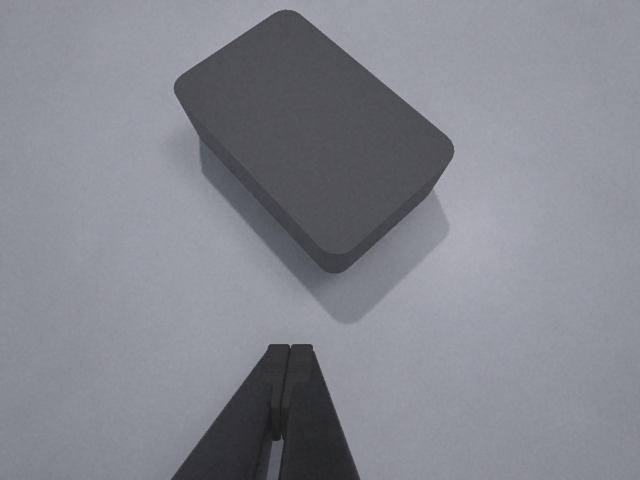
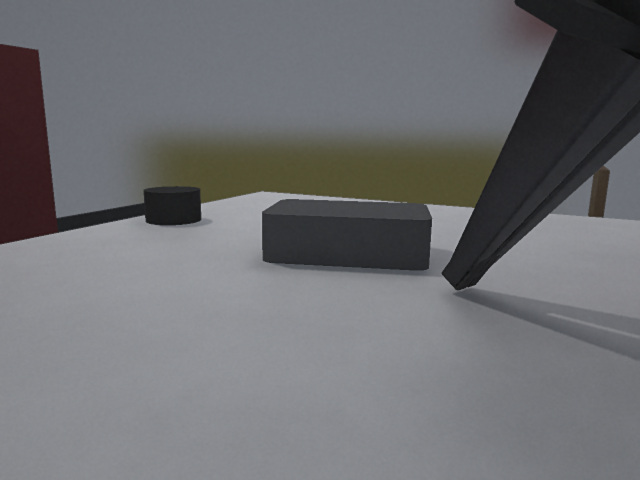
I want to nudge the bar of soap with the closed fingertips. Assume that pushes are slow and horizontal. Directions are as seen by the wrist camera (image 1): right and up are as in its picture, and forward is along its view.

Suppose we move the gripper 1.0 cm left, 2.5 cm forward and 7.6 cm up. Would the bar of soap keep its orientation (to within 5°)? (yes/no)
no

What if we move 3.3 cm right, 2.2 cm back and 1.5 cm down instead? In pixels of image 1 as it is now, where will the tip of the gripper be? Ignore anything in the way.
[422, 452]

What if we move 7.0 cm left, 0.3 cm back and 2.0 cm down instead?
[53, 429]
